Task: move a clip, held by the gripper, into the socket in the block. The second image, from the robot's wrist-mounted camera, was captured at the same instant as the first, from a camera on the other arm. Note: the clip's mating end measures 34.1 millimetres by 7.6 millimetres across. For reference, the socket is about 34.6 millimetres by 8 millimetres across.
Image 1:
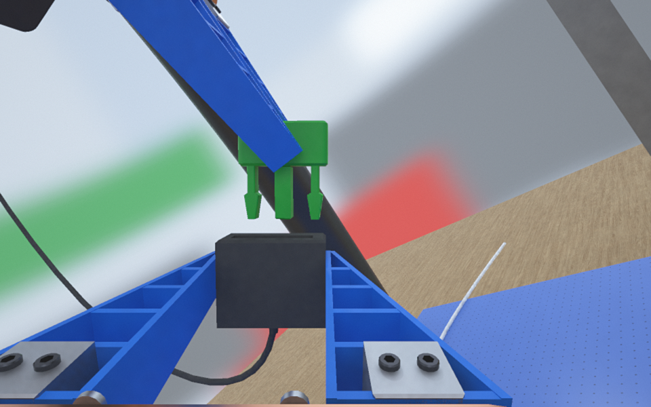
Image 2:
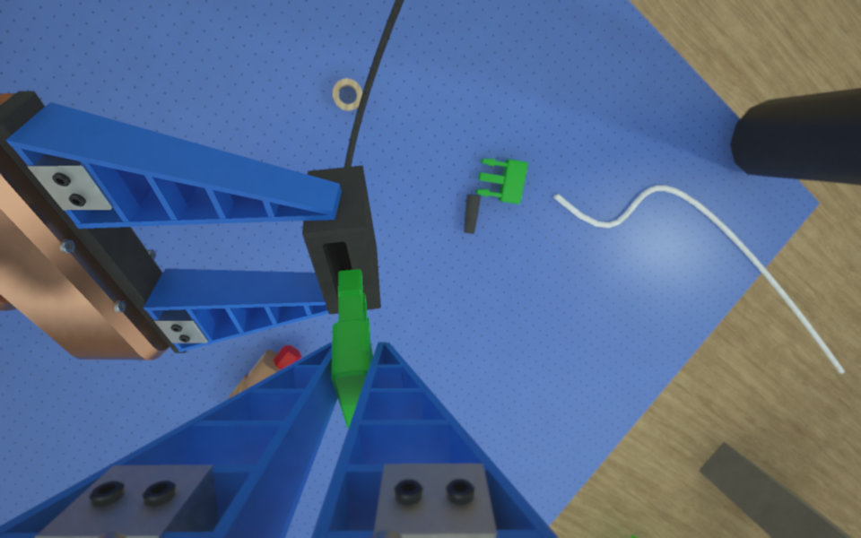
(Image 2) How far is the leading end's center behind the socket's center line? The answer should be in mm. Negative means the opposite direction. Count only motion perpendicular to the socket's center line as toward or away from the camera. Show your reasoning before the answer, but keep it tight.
Image 2: leading end at (355, 298), socket at (342, 276)
Image 1: leading end at (284, 218), socket at (272, 236)
Let g be the gap along the axis, d the offset away from image 2's camera, and s the offset to the right in image 2
s ≈ 4.4 mm
In image 2 it looks 8.1 mm out along the axis: 0.74 g + 0.67 d - 0.01 s = 8.1
In image 1 it looks 5.0 mm across the axis (right is positive): 0.95 d + 0.3 s = 5.0
Solving: g = 7.5 mm, d = 3.9 mm
=> 3.9
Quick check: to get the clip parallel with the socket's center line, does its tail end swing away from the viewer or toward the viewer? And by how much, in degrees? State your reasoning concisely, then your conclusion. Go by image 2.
Leading end at (355, 298)
30 mm back along its center line: (356, 372)
If it were straight, that would be at (356, 372)
The difference has a component of 0.0 px away from the viewer
At about 1.63 px/mm, that's 0.0 / 1.63 = 0.0 mm
Its tail end leans asin(0.0 / 30) = 0° that way
=> 0 degrees
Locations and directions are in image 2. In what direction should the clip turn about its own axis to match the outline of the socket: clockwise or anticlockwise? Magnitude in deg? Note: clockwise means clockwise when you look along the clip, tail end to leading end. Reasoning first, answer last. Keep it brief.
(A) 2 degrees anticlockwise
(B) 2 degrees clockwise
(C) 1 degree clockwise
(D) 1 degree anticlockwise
Across its leading end, its midline runs from (344, 299) to (365, 297)
Matched to the socket, that would run from (344, 300) to (365, 297)
So it's rolled about 2° clockwise
=> A
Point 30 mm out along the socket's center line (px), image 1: (272, 166)
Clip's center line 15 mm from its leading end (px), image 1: (284, 184)
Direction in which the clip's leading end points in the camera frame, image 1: [0.00, 1.00, 0.06]
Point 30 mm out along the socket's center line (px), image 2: (342, 346)
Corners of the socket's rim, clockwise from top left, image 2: (321, 243), (345, 241), (360, 304), (340, 306)
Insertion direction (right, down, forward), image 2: [-0.13, -0.73, 0.67]
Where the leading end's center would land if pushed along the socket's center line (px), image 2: (354, 283)
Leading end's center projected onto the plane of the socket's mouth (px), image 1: (284, 235)
